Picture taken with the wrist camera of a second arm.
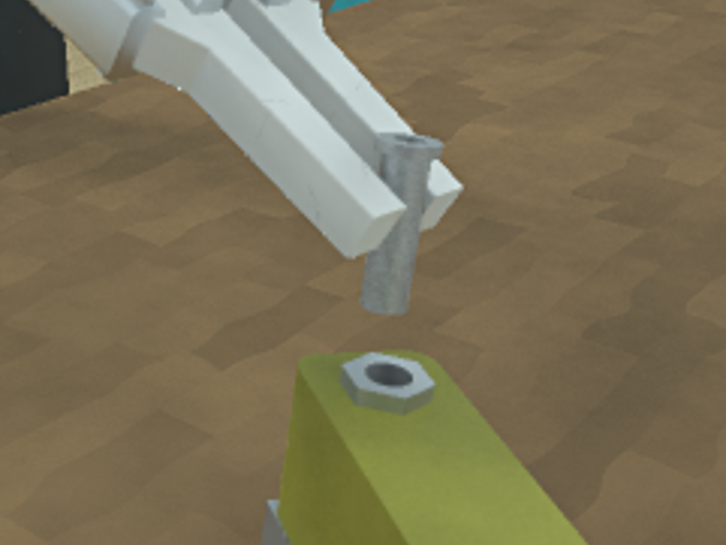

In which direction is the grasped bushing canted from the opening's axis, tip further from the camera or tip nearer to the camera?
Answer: nearer
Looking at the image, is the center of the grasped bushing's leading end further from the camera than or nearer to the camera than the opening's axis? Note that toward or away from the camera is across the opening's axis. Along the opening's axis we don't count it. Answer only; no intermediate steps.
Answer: further
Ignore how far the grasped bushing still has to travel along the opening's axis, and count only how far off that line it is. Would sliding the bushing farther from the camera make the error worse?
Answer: Yes
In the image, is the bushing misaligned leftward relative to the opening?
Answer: Yes
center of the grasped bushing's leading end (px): (383, 306)
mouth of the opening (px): (388, 374)
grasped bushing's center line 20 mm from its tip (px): (400, 199)
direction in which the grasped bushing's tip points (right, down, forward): [-0.12, 0.88, 0.47]
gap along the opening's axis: 11.8 mm
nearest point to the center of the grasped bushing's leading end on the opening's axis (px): (399, 318)
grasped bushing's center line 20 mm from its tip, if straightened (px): (401, 203)
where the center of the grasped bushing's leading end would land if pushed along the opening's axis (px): (373, 362)
